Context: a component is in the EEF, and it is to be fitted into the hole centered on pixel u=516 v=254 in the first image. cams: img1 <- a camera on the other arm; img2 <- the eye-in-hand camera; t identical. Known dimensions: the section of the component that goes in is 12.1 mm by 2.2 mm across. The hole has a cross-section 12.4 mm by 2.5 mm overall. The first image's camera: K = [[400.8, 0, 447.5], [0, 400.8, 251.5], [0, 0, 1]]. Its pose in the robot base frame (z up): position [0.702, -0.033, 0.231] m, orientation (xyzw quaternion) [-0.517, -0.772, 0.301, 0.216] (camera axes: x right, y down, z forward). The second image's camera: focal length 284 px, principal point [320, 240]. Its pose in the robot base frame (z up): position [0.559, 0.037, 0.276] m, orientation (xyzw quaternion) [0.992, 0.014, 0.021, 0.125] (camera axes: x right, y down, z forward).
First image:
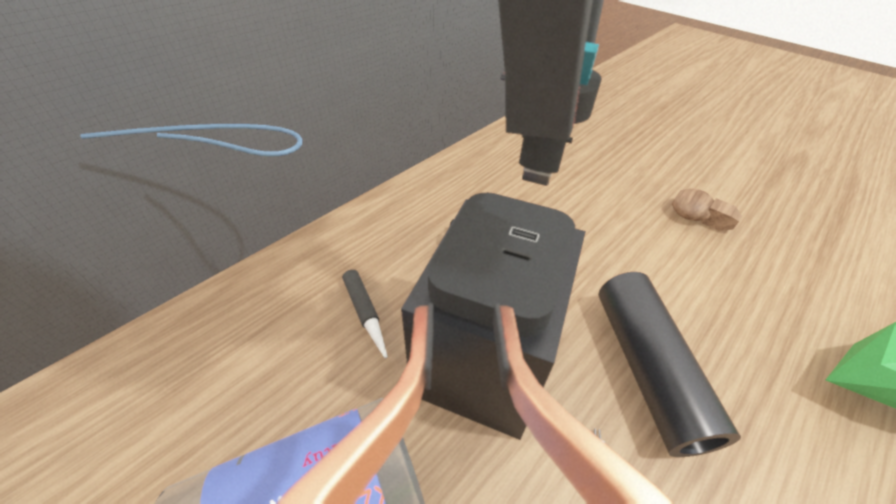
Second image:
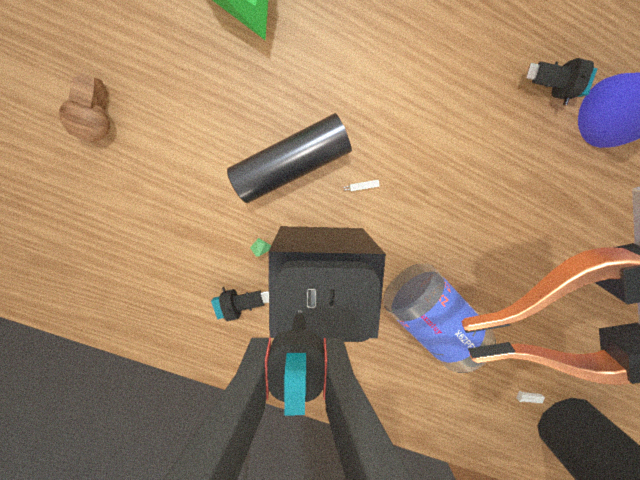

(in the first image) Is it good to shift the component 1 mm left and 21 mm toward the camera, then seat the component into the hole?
Yes. It's already straight, so go ahead.
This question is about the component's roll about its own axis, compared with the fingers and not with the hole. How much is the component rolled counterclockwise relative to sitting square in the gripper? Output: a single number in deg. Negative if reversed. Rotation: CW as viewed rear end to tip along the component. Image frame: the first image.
0
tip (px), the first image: [535, 181]
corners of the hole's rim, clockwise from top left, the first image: [503, 248], [530, 256], [529, 260], [502, 252]
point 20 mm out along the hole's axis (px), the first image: [523, 220]
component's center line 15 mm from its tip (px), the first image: [541, 151]
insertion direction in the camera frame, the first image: [-0.02, 0.69, 0.73]
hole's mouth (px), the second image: [331, 298]
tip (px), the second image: [299, 318]
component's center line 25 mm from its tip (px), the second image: [297, 344]
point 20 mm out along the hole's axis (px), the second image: [334, 313]
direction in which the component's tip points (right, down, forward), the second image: [-0.04, -0.25, 0.97]
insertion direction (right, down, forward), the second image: [-0.04, -0.25, 0.97]
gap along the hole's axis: 25 mm
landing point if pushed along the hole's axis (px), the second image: [300, 299]
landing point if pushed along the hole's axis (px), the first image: [525, 224]
